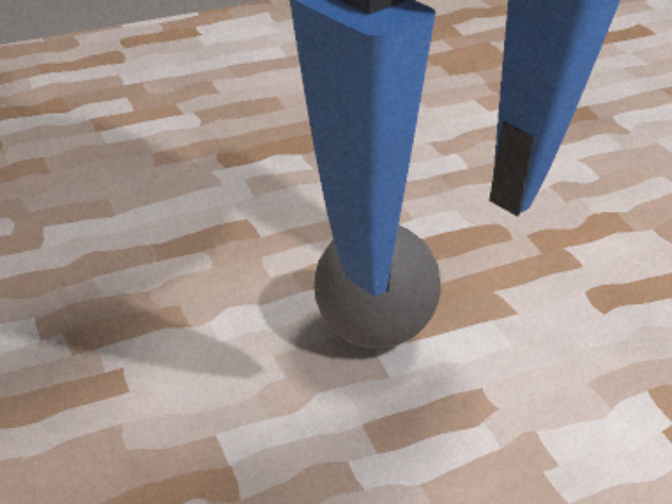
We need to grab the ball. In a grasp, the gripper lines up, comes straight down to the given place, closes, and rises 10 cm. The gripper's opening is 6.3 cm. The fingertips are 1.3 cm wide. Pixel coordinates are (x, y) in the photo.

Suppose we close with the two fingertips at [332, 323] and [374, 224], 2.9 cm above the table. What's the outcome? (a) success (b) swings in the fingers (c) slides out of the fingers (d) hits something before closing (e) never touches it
a
